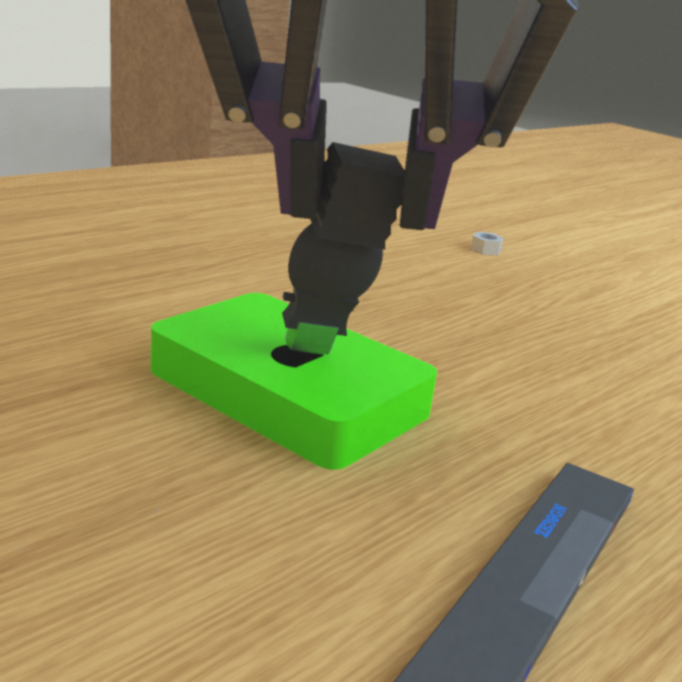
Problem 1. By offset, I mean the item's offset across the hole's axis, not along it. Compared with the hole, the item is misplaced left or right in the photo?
Right
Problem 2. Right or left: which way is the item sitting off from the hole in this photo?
right
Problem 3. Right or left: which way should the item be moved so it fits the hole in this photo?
left
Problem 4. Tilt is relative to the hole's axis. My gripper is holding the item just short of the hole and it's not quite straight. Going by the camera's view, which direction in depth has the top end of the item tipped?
Toward the camera
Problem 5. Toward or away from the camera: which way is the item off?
Away from the camera
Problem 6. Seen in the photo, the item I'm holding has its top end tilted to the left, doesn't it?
No
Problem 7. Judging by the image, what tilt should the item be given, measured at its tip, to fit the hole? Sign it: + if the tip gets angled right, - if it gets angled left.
11°
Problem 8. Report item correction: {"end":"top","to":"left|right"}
{"end":"top","to":"left"}
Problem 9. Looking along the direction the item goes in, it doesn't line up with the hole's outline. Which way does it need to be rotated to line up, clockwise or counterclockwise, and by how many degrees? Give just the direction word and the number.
counterclockwise 37
